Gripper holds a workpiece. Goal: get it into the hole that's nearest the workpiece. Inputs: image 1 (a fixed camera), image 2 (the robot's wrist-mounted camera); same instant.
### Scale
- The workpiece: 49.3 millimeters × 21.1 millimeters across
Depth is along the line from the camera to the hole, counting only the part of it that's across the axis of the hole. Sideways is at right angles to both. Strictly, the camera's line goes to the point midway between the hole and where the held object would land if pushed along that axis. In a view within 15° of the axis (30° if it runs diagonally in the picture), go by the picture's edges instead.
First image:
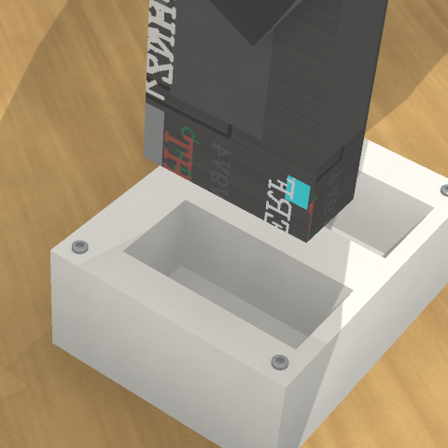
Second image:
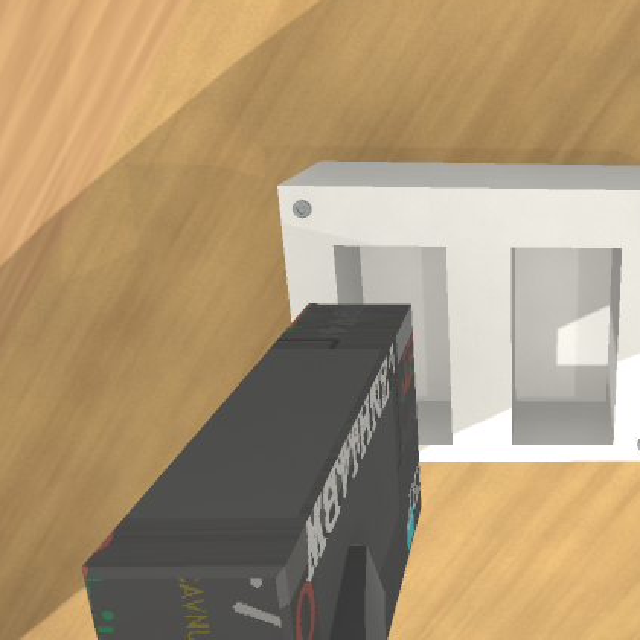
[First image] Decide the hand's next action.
It's lined up and straight, so guide it straight in.
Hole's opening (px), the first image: (237, 270)
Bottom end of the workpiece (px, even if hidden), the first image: (247, 180)
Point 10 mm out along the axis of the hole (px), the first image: (240, 242)
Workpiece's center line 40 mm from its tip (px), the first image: (261, 46)
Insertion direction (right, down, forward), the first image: [-0.09, 0.74, 0.66]
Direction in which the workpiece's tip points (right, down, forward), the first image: [-0.09, 0.74, 0.66]
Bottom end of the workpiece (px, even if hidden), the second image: (368, 408)
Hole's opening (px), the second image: (395, 350)
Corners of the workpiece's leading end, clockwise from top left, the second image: (314, 305), (408, 306), (418, 501), (332, 502)
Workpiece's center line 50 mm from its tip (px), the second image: (296, 564)
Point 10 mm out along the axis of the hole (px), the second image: (388, 366)
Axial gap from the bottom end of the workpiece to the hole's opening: 31.2 mm
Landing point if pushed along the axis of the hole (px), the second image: (395, 350)
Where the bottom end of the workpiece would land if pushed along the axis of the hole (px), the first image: (237, 270)
